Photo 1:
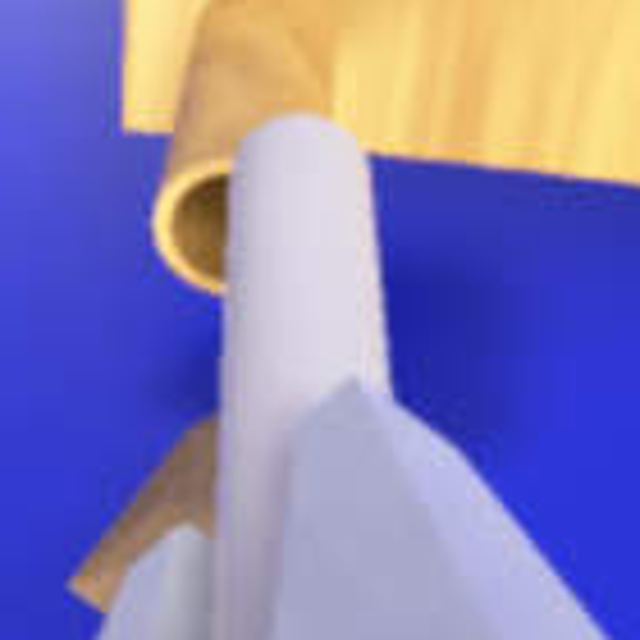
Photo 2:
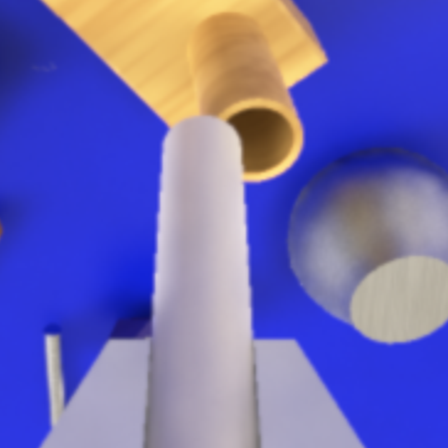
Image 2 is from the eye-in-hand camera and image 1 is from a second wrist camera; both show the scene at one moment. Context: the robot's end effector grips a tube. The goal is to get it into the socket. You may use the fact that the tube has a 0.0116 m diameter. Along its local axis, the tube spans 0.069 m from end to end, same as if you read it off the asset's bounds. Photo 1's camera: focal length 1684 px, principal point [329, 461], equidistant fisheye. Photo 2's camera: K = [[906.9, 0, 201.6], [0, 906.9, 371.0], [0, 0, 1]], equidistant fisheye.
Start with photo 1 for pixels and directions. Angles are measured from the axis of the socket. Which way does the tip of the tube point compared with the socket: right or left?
Left
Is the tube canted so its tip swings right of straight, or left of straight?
Left
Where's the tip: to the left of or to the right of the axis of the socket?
right
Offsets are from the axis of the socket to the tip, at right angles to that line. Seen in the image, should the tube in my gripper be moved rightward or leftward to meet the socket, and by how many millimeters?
Leftward, 4.6 mm
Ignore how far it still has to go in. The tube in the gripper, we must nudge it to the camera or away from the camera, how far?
Away from the camera, 6.8 mm.
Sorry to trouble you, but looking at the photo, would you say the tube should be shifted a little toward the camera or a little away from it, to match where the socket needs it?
away
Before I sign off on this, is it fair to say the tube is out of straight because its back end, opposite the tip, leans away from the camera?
No
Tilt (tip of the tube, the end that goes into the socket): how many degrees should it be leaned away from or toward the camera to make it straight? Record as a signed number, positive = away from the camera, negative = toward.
-5.0°
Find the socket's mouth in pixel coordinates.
[239, 229]
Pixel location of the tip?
[299, 176]
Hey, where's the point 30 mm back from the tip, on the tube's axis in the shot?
[305, 391]
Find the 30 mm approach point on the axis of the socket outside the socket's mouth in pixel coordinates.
[206, 471]
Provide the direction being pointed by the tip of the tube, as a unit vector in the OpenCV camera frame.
[-0.03, -0.63, 0.78]
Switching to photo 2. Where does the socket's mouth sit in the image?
[255, 141]
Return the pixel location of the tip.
[202, 148]
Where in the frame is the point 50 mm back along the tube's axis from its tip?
[202, 395]
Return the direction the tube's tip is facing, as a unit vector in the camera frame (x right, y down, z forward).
[0.00, -0.72, 0.69]
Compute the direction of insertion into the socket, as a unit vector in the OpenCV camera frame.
[-0.10, -0.71, 0.69]
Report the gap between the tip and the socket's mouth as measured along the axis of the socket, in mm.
0.8 mm
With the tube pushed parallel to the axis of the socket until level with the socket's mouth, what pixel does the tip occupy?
[201, 145]
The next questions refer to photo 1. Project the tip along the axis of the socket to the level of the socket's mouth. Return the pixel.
[300, 171]
